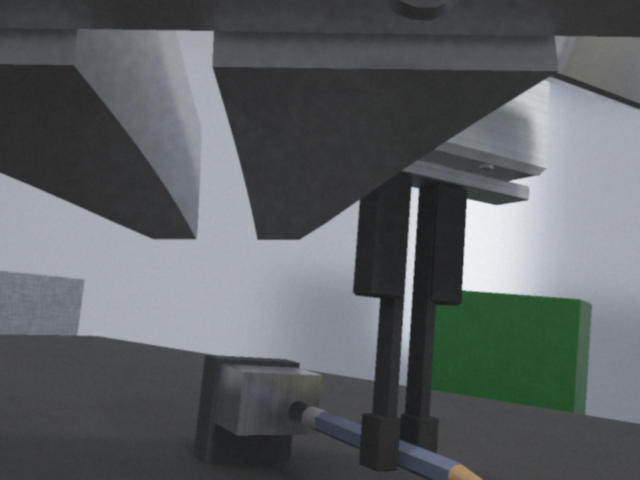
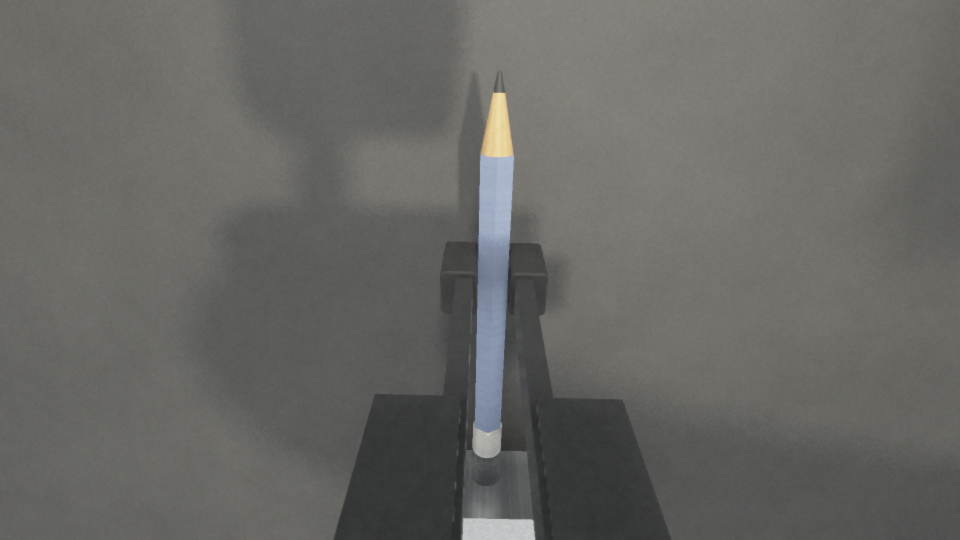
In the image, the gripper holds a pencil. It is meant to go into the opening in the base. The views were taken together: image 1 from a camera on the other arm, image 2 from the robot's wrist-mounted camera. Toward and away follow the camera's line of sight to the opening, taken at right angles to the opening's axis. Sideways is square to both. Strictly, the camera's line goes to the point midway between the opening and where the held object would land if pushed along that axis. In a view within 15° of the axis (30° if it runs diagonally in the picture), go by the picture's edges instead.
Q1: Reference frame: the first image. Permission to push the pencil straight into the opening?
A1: Yes. It's lined up and straight, so slide it straight in.

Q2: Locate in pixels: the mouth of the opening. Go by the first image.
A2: [298, 412]

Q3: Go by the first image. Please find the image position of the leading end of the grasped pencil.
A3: [309, 416]

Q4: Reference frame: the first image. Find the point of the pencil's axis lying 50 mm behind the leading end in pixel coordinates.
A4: [374, 443]

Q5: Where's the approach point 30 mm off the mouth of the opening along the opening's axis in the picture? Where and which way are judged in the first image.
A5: [331, 425]

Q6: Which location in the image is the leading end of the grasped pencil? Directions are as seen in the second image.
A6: [486, 449]

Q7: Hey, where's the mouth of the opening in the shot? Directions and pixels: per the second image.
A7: [485, 473]

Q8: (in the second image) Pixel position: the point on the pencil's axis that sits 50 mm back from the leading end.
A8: [491, 317]

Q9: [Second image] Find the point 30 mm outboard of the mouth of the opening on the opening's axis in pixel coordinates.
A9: [488, 403]

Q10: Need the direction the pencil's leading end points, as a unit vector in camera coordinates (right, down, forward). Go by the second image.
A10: [-0.02, 0.90, 0.44]

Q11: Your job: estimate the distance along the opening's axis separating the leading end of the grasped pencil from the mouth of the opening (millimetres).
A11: 11.0 mm

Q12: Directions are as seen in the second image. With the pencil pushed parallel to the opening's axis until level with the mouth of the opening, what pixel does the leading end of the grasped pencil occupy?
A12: [485, 473]

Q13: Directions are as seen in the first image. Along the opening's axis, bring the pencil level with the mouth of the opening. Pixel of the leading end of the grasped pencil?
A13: [298, 412]
